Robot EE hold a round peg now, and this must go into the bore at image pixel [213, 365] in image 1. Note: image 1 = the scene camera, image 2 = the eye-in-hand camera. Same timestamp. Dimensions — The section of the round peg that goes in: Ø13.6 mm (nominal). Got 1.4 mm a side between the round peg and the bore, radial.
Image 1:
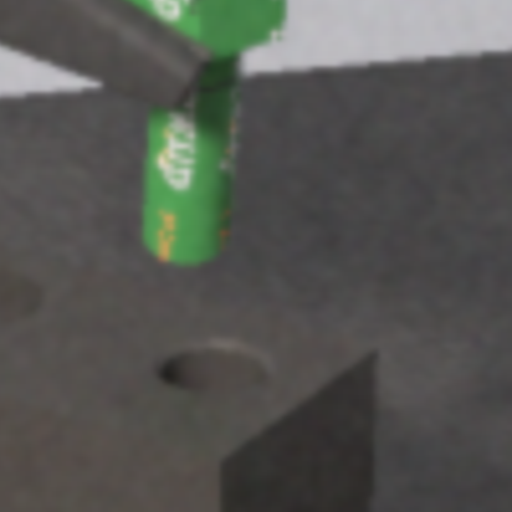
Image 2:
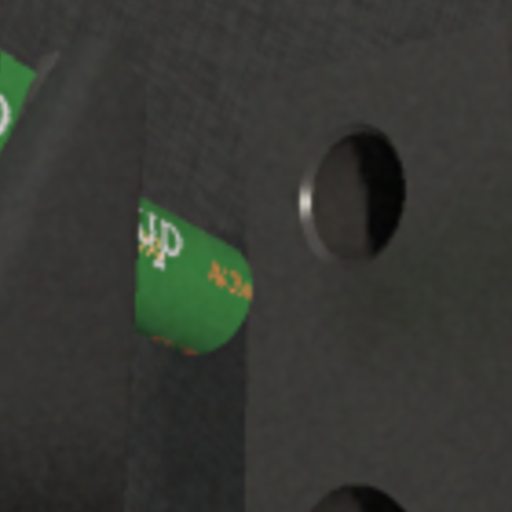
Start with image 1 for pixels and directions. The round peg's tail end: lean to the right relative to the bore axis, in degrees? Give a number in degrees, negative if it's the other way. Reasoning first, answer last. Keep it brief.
Tip at (186, 238)
30 mm back along its center line: (195, 91)
If it were straight, that would be at (187, 57)
The difference has a component of 8.5 px to the right
At about 6.58 px/mm, that's 8.5 / 6.58 = 1.3 mm
Its tail end leans asin(1.3 / 30) = 2° that way, so its tip points to the left
=> 2

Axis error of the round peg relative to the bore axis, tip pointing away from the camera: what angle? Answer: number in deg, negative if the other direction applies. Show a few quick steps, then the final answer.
If it were straight, the round peg would be seen about 66° from end-on
It's seen about 47° from end-on
Its tail end leans 66 - 47 = 19° nearer to the camera, so its tip points further from the camera
=> 19

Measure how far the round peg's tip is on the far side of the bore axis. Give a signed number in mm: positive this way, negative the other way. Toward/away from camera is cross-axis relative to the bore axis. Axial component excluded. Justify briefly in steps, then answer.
Image 1: tip at (186, 238), bore at (213, 365)
Image 2: tip at (208, 299), bore at (350, 195)
Let g be the gap along the axis, d the offset away from image 1's camera, and s the offset to the right in image 1
s ≈ -4.5 mm
In image 1 it looks 19.8 mm out along the axis: 0.9 g + 0.44 d = 19.8
In image 2 it looks 14.5 mm across the axis (down is positive): 0.7 d - 0.71 s = 14.5
Solving: g = 14.1 mm, d = 16.2 mm
=> 16.2
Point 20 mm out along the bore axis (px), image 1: (214, 247)
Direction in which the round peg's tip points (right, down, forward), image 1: [0.00, 0.63, 0.78]
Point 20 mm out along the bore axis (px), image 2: (238, 181)
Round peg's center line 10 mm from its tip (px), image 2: (163, 277)
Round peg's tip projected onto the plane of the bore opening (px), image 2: (289, 302)
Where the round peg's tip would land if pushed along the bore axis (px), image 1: (185, 320)

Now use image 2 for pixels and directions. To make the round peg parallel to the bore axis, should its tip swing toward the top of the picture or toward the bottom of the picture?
Up

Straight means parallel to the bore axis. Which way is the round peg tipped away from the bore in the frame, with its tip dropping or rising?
dropping
